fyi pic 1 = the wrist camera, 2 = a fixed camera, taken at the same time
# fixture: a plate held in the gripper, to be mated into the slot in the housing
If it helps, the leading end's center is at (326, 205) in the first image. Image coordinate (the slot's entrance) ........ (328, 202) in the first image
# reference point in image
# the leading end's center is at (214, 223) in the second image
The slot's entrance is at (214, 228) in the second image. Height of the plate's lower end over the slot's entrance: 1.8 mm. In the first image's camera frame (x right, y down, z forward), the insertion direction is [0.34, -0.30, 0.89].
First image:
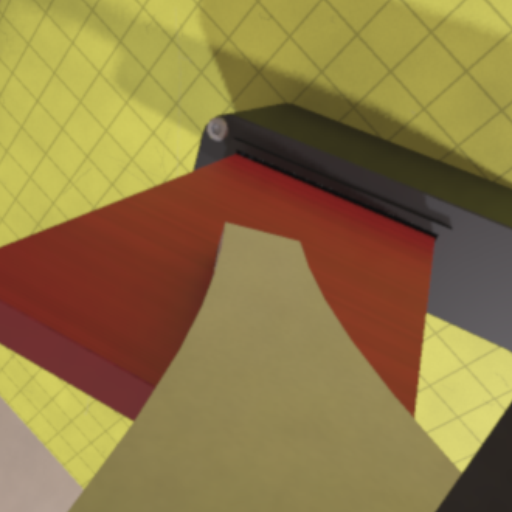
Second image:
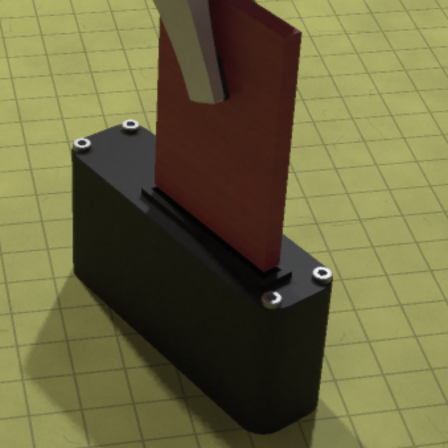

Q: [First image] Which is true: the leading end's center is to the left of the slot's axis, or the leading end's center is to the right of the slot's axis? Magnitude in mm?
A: right, 0.1 mm
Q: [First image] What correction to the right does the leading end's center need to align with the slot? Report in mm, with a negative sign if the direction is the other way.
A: -0.1
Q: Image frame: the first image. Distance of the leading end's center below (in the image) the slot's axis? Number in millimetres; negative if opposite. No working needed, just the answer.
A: 0.3
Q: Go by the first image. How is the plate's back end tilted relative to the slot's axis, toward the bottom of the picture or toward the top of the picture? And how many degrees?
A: 0°
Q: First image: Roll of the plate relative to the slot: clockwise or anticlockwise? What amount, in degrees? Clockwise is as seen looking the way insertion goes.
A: 0°
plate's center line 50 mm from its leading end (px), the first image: (263, 272)
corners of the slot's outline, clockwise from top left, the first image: (237, 150), (437, 234), (425, 259), (230, 174)
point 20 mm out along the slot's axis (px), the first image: (309, 222)
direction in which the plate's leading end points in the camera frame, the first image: [0.34, -0.30, 0.89]
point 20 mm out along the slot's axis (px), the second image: (217, 181)
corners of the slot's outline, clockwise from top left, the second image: (151, 188), (169, 181), (281, 270), (263, 278)
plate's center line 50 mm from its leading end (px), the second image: (222, 101)
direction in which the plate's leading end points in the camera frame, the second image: [-0.05, 0.79, 0.61]
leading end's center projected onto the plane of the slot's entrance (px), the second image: (214, 227)
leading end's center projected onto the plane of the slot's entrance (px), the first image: (328, 203)
